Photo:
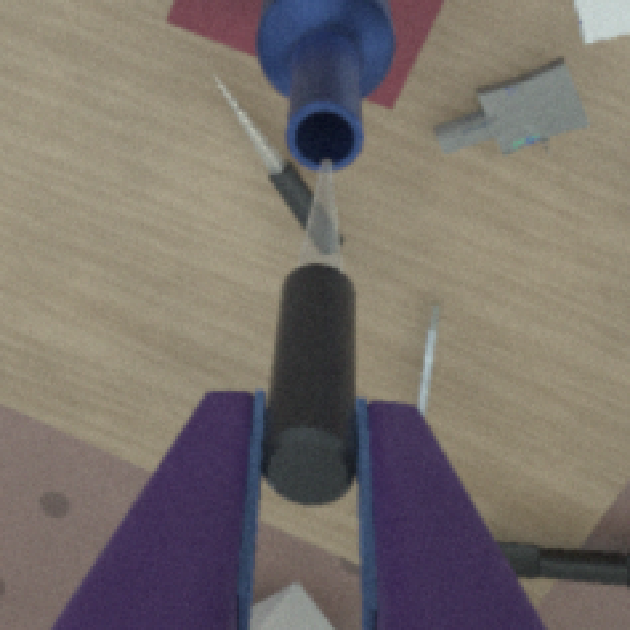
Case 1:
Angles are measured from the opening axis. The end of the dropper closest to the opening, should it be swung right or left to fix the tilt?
It should be swung left.

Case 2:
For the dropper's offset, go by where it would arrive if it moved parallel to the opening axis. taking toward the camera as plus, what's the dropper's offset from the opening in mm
+4.8 mm

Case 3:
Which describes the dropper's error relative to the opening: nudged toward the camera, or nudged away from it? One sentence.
It's nudged toward the camera.
